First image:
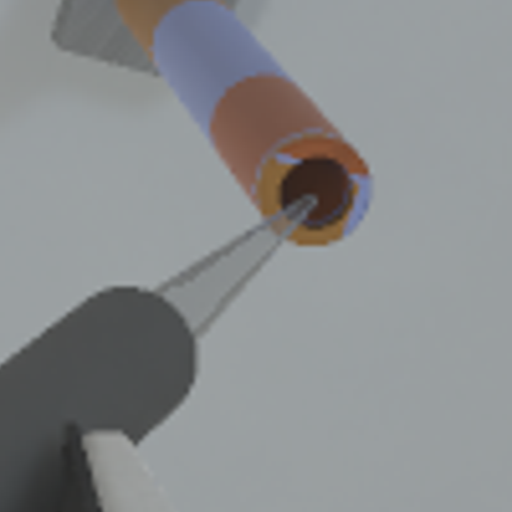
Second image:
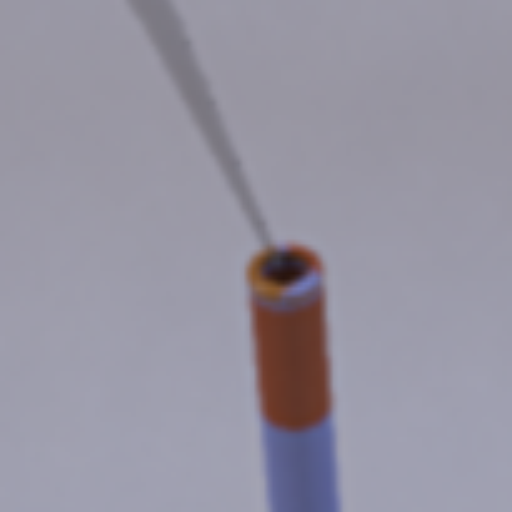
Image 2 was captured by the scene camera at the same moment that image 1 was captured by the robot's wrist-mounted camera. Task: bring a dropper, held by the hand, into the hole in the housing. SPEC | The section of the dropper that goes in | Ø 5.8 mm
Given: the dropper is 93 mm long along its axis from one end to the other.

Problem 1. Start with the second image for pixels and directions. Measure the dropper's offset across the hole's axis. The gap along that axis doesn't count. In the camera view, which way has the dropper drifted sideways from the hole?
To the left
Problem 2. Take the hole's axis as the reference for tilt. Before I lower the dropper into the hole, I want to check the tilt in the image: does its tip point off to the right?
Yes
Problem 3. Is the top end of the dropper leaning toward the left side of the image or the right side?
Left side
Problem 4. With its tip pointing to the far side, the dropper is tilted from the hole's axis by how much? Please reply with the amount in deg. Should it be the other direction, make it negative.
-18
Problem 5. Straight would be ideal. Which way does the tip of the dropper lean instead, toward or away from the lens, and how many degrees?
Toward the lens, 18°
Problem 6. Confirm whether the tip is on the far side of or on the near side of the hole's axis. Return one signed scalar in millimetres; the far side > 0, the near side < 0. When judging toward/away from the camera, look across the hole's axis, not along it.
-0.1
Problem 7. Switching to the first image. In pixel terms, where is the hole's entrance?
[316, 193]
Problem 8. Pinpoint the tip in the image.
[310, 200]
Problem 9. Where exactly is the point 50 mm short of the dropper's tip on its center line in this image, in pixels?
[128, 355]
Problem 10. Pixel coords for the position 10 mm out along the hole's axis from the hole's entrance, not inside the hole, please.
[342, 225]
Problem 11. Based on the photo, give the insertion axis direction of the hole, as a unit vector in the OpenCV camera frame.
[-0.03, -0.29, 0.96]
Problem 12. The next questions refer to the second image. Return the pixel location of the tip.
[278, 266]
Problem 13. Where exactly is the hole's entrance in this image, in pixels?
[284, 267]
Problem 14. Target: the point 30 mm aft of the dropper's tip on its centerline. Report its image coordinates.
[177, 55]
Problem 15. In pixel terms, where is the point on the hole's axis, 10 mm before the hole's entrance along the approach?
[279, 207]
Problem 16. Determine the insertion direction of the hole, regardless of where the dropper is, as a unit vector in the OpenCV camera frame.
[0.01, 0.65, 0.76]
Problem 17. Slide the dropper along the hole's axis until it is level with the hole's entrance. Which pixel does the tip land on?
[278, 268]
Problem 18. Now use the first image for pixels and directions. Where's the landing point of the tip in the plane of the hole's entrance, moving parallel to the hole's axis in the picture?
[309, 199]
